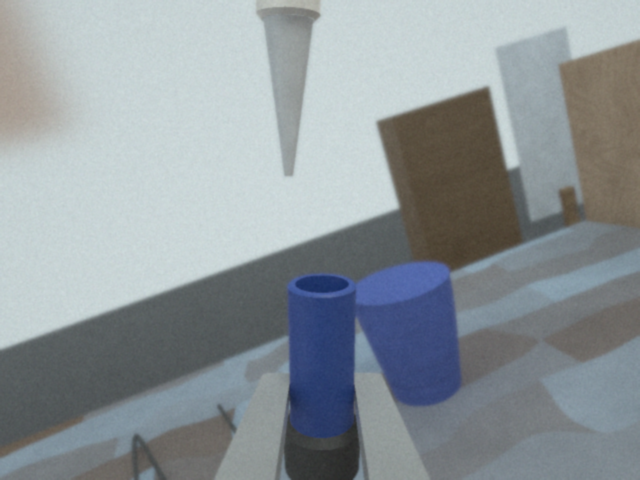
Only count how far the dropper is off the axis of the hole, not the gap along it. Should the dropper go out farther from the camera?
No
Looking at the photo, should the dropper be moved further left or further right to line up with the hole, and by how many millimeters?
Further right, 6.7 mm
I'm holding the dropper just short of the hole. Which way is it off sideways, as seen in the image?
Left.
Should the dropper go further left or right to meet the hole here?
right
